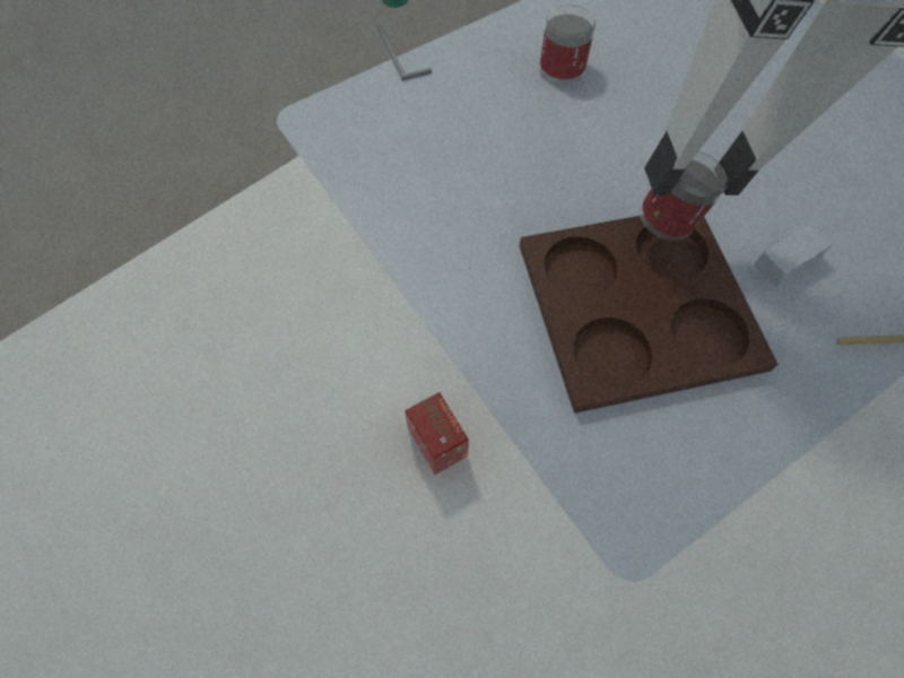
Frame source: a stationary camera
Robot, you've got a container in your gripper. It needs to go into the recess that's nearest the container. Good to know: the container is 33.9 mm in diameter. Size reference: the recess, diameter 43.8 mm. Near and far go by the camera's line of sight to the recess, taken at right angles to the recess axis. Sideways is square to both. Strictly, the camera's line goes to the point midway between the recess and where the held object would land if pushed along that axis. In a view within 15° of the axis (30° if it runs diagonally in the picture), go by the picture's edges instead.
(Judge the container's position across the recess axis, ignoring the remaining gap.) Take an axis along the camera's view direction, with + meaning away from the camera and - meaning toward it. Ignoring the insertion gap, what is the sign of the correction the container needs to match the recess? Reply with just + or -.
-

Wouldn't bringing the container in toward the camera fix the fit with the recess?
Yes

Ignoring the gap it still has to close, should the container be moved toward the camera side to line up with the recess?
Yes

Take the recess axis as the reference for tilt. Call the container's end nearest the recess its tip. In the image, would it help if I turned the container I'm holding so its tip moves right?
Yes

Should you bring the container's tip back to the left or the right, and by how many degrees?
The right, 7.4°

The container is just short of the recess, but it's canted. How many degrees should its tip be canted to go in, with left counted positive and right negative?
-7.4°

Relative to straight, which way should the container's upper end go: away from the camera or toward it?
Its upper end should go toward the camera.

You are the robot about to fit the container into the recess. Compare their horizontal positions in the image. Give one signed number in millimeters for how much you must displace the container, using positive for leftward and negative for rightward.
-11.5 mm

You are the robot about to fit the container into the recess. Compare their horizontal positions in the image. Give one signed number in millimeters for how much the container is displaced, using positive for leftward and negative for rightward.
+11.5 mm

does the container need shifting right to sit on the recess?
yes
